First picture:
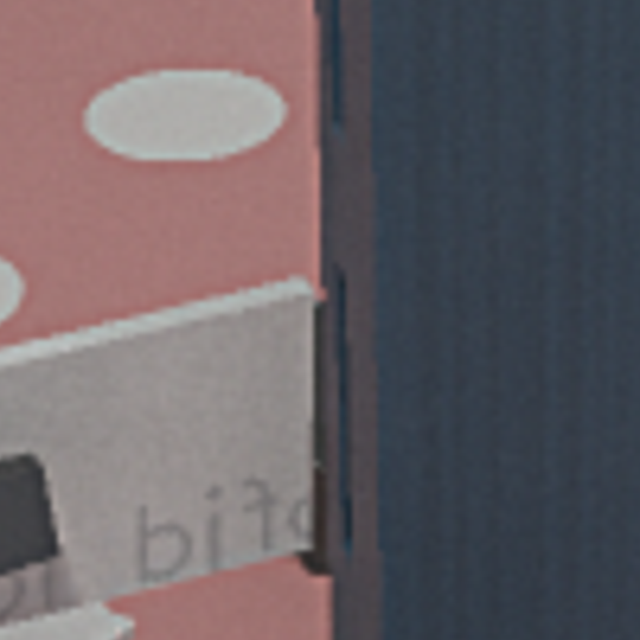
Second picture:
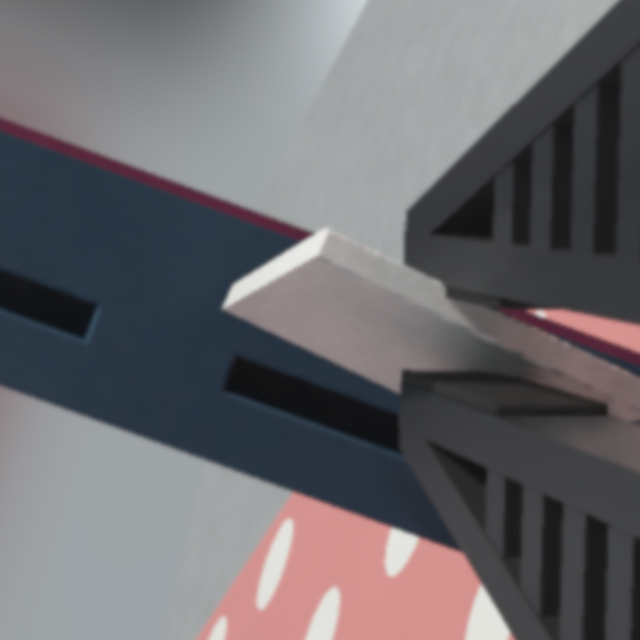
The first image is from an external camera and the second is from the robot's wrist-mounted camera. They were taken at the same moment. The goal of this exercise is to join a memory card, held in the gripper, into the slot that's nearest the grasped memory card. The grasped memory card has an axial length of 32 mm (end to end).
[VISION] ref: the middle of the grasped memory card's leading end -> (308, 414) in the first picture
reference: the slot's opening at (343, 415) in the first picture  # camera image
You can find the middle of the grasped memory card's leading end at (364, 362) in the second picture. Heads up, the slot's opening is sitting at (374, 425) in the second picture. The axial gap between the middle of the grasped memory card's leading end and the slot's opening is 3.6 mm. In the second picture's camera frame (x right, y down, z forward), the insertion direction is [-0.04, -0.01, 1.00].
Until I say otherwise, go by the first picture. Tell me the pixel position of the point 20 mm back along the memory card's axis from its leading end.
(61, 475)
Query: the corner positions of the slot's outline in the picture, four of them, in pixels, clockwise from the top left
(336, 264), (345, 282), (350, 562), (342, 542)
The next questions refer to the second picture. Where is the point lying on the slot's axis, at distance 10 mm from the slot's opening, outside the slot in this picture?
(399, 442)
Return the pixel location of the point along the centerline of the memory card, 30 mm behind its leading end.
(479, 325)
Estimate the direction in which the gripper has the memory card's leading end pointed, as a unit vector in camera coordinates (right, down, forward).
[-0.10, 0.16, 0.98]
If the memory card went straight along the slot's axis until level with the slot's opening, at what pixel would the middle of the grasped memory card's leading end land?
(356, 358)
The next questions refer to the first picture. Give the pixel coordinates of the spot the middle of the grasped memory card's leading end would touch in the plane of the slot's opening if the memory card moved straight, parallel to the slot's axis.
(356, 408)
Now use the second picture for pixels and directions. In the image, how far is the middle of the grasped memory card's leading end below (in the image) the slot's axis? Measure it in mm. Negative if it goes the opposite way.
-5
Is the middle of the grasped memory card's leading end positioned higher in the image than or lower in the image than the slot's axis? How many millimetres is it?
Higher, 5 mm
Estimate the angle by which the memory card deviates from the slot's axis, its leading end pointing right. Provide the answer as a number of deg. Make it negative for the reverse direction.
-4
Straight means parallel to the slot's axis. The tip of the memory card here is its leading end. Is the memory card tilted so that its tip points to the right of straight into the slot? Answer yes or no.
no
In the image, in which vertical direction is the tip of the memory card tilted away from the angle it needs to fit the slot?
Down
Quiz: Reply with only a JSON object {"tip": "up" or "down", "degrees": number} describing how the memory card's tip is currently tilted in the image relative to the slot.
{"tip": "down", "degrees": 10}
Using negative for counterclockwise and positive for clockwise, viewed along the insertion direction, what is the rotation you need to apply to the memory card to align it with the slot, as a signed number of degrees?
-5°
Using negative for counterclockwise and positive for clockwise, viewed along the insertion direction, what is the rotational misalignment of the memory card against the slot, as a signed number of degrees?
+5°
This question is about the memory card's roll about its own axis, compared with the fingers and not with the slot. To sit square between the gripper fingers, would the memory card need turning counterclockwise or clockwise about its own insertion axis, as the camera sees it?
Counterclockwise
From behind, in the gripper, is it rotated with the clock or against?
with
